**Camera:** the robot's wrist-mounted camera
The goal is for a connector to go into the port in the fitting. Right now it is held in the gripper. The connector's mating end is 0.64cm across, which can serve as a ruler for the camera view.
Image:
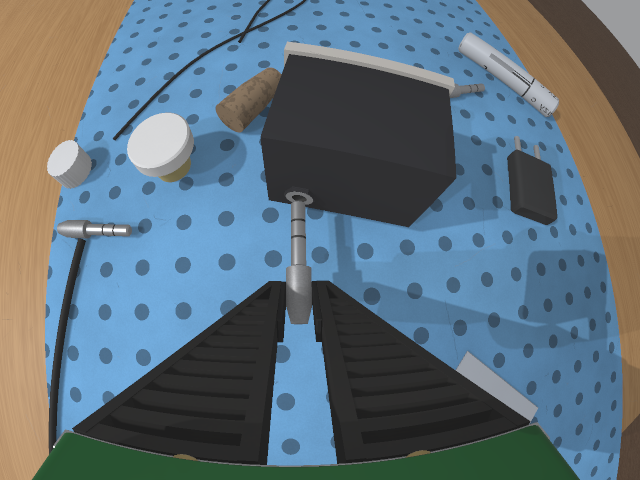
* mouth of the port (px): x=299, y=198
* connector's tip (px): x=298, y=202
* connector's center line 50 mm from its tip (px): x=299, y=316
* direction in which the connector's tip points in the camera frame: [-0.02, -0.94, 0.34]
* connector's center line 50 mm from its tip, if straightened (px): x=274, y=314
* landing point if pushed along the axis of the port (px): x=298, y=198
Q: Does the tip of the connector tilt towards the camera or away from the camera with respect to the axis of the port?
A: away
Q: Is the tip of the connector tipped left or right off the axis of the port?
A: left
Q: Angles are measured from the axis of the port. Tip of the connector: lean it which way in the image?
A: Right
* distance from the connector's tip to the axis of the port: 0.2 mm
